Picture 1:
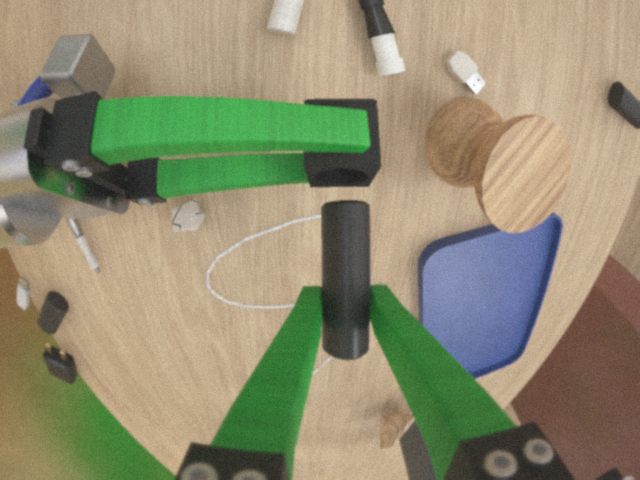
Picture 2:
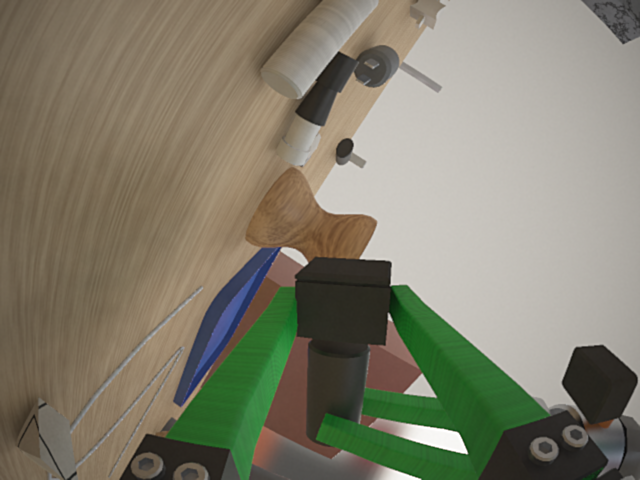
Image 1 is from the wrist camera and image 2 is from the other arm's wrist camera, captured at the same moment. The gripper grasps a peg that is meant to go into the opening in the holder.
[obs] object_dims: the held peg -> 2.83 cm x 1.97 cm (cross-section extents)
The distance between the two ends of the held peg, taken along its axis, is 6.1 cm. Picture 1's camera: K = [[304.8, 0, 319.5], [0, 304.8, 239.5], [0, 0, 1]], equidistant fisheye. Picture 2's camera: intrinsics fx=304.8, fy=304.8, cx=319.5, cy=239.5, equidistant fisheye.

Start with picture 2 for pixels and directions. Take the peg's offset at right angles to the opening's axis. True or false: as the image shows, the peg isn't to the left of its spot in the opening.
False
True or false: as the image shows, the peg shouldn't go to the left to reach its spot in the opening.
True
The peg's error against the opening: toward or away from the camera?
Away
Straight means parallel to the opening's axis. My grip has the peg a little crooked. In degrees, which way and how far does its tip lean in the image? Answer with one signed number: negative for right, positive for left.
-2.4°
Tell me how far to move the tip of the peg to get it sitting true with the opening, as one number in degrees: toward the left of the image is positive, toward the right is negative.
2.4°
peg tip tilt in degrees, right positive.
2.4
